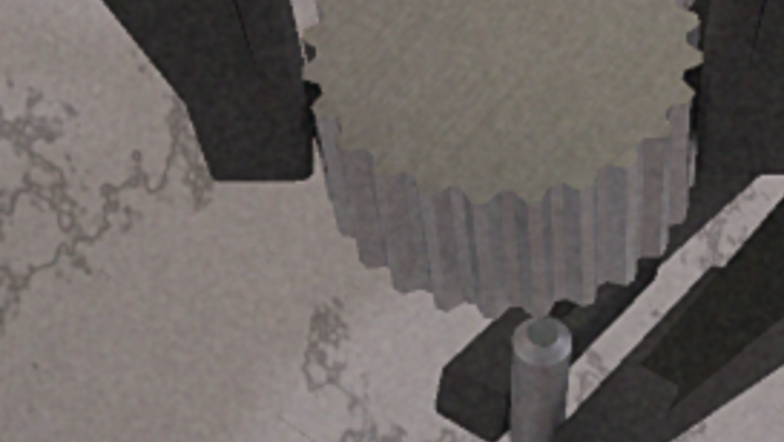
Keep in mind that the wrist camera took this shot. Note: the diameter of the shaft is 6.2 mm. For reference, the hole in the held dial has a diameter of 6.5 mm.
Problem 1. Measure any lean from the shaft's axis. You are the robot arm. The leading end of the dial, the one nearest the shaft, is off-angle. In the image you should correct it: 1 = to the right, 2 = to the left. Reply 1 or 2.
2
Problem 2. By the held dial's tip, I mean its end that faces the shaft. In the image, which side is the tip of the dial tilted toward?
Right
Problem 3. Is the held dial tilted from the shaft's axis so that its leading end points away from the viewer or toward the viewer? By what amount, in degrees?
0.9° toward
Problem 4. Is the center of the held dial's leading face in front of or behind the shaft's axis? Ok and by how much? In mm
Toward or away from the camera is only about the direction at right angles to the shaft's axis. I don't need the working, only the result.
3.6 mm in front
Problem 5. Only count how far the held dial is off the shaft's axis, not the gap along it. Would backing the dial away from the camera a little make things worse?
No
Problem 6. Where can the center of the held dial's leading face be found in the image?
x=510, y=169
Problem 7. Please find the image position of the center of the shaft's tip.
x=542, y=333
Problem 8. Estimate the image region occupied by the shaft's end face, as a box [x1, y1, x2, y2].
[526, 320, 558, 346]
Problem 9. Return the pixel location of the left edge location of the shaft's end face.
x=526, y=332
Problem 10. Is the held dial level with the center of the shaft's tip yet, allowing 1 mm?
No
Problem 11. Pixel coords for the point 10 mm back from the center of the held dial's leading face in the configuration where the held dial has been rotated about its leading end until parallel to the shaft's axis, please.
x=512, y=88
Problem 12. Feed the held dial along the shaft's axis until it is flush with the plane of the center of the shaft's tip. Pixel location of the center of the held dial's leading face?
x=505, y=361
